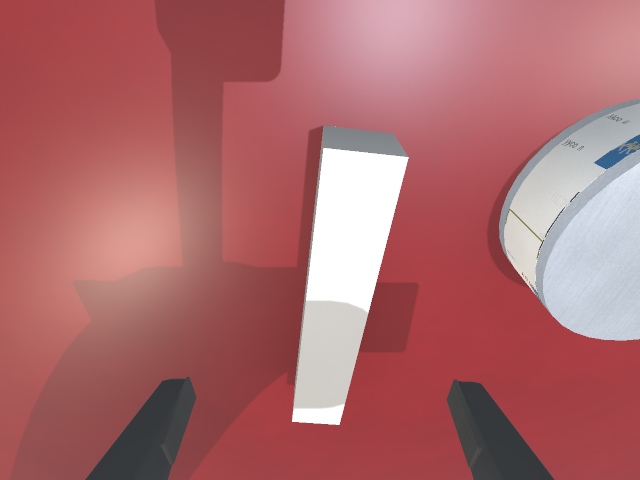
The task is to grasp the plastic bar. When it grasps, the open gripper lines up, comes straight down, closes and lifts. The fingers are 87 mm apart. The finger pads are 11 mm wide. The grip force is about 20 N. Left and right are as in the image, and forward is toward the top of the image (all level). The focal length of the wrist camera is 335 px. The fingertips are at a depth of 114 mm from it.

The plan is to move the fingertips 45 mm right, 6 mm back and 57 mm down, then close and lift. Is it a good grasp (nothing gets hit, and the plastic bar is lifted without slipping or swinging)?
No.
